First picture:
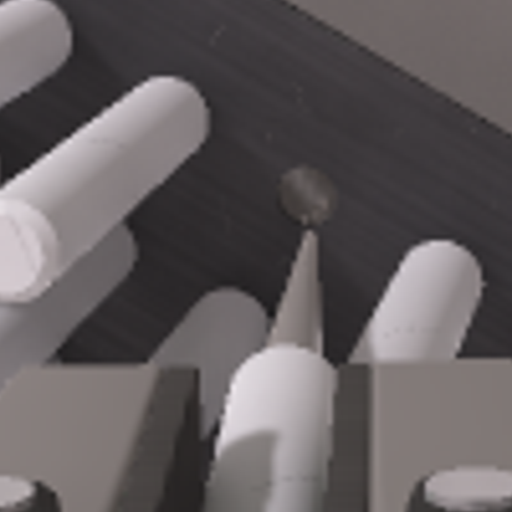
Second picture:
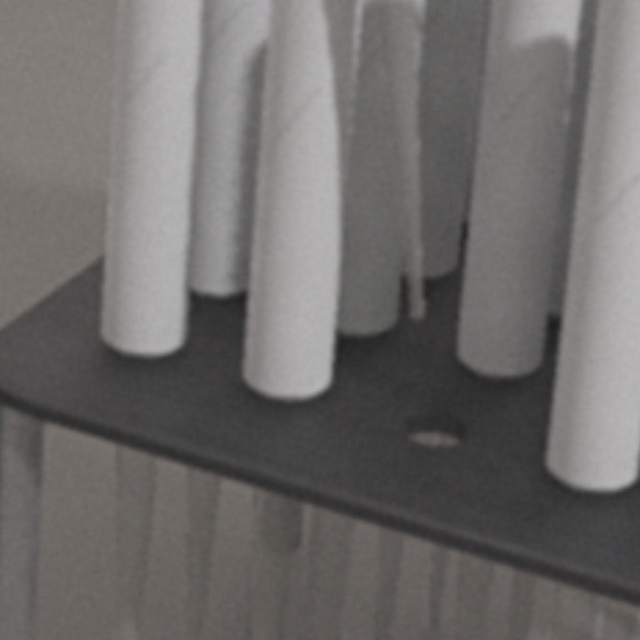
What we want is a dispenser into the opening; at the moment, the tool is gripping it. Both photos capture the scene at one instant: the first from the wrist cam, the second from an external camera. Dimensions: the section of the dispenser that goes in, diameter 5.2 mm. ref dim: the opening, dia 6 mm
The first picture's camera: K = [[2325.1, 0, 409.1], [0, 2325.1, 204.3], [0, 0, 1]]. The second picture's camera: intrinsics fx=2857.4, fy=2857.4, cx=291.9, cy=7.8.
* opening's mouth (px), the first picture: (305, 197)
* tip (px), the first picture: (310, 236)
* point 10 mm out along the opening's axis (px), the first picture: (285, 223)
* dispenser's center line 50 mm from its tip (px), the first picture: (288, 392)
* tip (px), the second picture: (417, 316)
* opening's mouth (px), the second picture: (435, 429)
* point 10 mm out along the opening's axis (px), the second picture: (445, 331)
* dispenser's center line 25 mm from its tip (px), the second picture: (399, 63)
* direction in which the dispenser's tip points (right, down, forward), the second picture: [0.08, 0.92, 0.39]
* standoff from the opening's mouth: 11 mm
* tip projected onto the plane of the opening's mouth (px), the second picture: (407, 423)
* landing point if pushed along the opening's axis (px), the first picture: (331, 207)

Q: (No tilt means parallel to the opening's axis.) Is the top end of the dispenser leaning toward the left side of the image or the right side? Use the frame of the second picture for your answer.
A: Left side

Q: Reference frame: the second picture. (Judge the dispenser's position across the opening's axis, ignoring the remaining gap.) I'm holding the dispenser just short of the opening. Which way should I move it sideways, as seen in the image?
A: Right.

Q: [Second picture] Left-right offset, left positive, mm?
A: 3 mm

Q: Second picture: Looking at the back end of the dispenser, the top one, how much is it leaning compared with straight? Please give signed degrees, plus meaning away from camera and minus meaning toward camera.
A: -3°

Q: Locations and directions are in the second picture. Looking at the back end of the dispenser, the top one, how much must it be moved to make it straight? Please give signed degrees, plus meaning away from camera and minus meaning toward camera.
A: +3°

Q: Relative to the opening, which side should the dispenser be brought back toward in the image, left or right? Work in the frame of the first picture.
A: Left

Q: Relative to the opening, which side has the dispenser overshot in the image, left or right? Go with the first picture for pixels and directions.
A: Right

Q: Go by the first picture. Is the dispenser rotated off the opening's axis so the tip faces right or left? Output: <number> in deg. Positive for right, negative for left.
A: -9

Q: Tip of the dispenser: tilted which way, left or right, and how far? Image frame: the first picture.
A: 9° to the left

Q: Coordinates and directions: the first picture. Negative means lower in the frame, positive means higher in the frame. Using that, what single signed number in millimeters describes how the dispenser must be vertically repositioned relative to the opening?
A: +1 mm
